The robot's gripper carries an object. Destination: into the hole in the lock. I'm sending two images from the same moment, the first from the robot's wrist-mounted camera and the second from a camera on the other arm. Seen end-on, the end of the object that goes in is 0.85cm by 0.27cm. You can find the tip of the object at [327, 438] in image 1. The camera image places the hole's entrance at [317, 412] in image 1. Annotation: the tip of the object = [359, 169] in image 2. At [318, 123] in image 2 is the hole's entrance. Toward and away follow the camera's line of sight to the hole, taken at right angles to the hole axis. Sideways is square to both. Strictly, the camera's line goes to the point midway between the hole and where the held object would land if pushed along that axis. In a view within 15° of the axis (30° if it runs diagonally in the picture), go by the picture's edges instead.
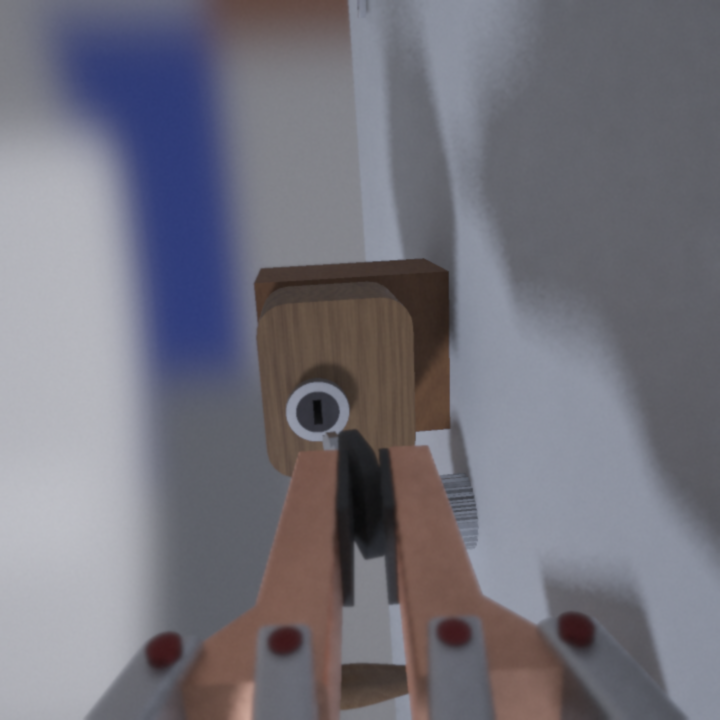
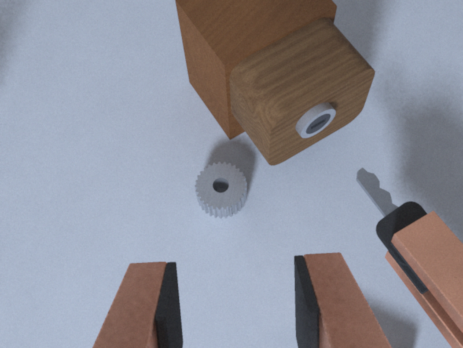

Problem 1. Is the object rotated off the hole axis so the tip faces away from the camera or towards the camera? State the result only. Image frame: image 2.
towards
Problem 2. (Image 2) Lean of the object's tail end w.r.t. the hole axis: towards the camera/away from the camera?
away
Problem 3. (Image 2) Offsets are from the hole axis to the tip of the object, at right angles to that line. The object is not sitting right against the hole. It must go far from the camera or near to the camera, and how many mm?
Near to the camera, by 3 mm.
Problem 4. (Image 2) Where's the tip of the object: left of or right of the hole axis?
right
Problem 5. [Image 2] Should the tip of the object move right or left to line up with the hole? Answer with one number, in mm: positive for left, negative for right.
2
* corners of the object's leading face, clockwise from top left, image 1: [322, 435], [331, 433], [332, 442], [322, 443]
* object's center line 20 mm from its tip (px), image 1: [343, 464]
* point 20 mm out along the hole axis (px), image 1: [320, 435]
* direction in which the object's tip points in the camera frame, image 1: [-0.25, -0.20, 0.95]
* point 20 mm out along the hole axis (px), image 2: [342, 155]
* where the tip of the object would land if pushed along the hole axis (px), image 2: [322, 122]
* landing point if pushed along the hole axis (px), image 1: [322, 403]
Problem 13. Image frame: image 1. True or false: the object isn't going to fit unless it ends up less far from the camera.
False
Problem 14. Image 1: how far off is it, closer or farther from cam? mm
closer, 3 mm
